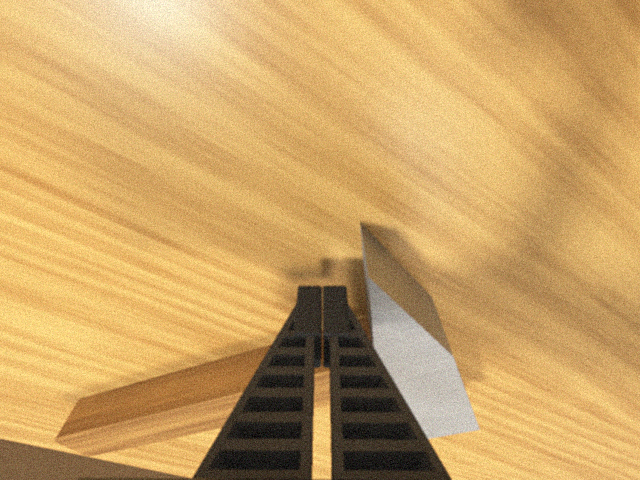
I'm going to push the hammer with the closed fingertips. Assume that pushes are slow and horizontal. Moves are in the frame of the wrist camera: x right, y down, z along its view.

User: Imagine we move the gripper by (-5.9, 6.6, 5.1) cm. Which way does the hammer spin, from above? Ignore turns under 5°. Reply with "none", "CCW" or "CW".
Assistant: CCW
